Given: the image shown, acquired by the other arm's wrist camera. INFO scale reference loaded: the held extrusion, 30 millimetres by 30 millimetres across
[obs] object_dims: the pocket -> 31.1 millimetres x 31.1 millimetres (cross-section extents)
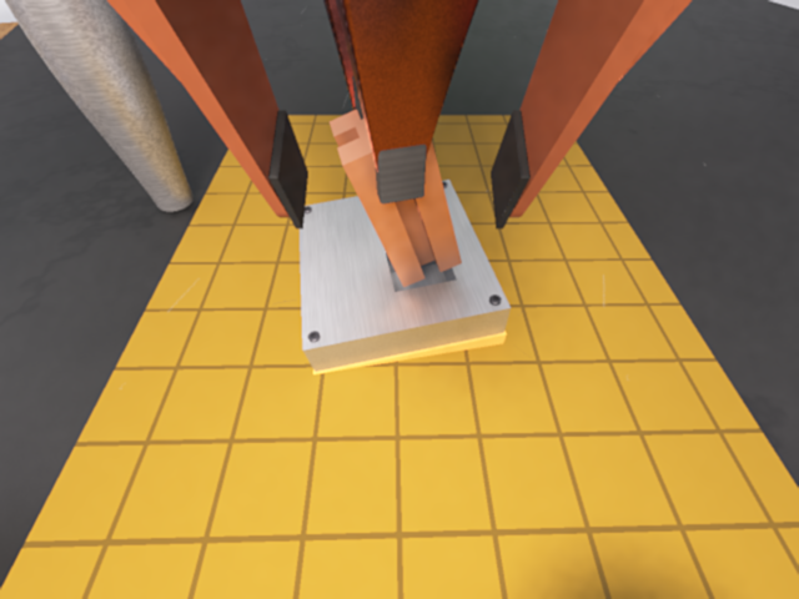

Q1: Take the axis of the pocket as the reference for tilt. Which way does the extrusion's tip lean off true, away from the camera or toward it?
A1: Away
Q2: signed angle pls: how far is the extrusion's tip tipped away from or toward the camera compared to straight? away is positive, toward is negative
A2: +4°
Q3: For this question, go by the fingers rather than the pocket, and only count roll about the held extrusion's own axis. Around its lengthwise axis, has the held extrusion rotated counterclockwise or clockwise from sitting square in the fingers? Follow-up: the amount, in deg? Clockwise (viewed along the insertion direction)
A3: 0°
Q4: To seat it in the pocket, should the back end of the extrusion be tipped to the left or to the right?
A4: right
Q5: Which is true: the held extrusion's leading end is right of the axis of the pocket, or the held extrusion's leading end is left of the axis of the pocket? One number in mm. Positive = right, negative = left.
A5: 3
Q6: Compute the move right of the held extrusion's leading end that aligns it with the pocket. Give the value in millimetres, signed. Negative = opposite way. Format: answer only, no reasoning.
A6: -3
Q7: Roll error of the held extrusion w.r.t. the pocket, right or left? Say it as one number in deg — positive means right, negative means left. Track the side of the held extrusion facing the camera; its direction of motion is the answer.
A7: 4
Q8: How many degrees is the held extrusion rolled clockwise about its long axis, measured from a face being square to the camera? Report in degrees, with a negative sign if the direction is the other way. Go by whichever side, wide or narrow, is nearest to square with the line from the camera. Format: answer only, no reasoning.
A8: -2
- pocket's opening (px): (418, 263)
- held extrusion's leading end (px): (423, 253)
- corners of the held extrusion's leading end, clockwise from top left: (388, 245), (441, 223), (462, 263), (403, 287)
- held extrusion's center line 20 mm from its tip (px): (413, 226)
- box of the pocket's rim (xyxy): [384, 237, 456, 292]
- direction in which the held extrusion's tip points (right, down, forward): [0.29, 0.53, 0.80]
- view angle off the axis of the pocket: 43°
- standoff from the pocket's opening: 6 mm
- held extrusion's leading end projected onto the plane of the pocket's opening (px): (423, 262)
